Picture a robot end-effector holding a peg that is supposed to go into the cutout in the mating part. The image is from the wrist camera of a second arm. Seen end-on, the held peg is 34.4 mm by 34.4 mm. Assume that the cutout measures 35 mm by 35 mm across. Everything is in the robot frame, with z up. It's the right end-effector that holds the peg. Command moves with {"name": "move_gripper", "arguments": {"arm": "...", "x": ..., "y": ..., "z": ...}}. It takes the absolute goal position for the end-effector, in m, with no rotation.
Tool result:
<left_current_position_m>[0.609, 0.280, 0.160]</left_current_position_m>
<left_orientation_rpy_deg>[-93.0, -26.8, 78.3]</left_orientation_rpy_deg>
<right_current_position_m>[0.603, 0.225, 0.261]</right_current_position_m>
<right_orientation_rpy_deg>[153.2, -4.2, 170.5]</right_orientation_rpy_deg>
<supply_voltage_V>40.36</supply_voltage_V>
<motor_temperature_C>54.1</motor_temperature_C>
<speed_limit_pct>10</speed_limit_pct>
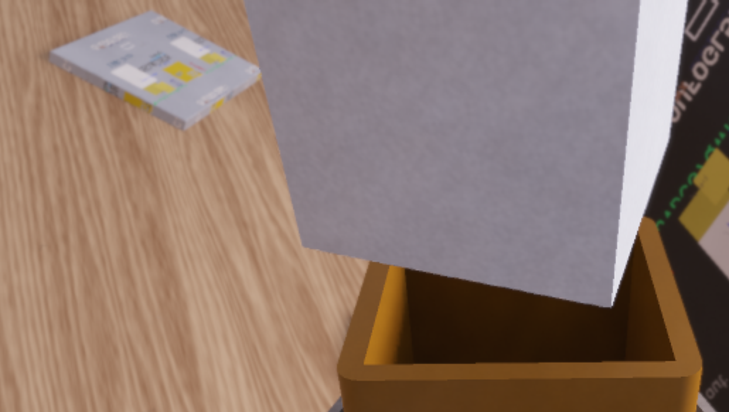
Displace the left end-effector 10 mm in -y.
{"name": "move_gripper", "arguments": {"arm": "left", "x": 0.609, "y": 0.270, "z": 0.160}}
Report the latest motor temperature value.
54.1 C
